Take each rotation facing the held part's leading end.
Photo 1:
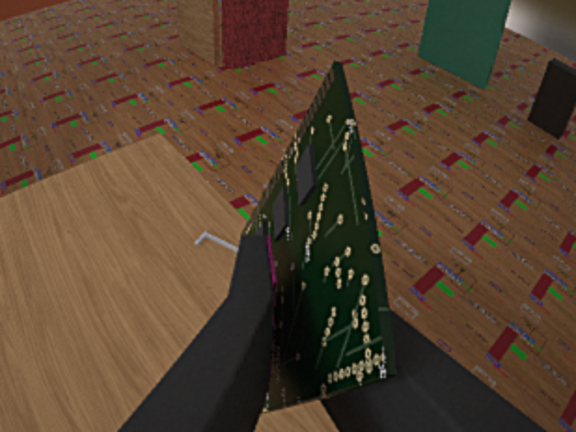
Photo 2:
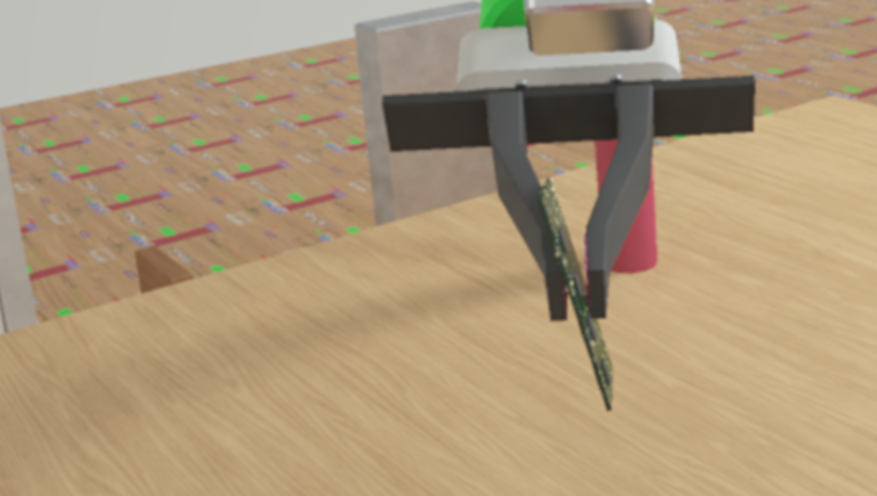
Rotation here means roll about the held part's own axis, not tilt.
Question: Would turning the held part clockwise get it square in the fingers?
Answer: yes
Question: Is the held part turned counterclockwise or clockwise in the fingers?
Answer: counterclockwise
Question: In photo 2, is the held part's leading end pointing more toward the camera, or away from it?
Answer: toward
